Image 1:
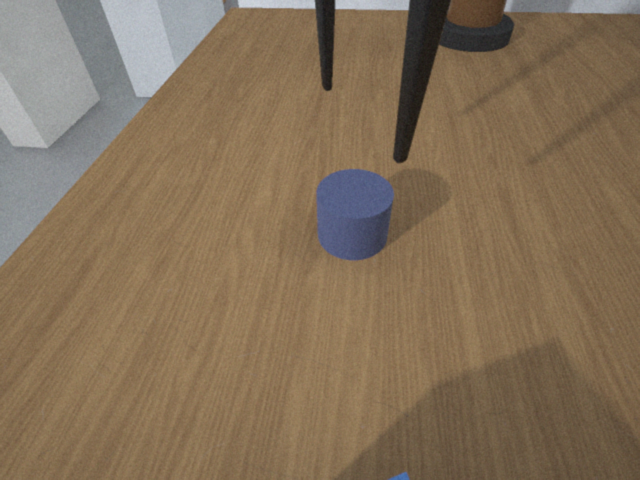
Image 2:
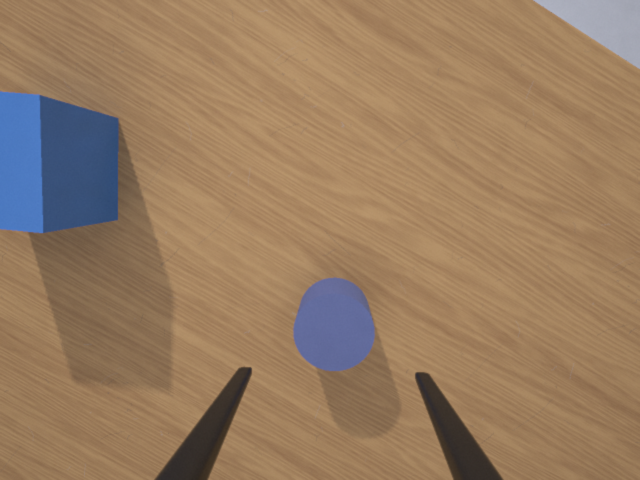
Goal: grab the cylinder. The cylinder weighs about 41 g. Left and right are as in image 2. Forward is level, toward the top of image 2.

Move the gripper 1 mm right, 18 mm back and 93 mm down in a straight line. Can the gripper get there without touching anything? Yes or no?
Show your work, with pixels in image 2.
Path of the gripper's tip: (332, 373) to (335, 328)
Height above the table: 76 mm to -17 mm
After 79 mm, a finger hits the table at (397, 334).
Answer: No
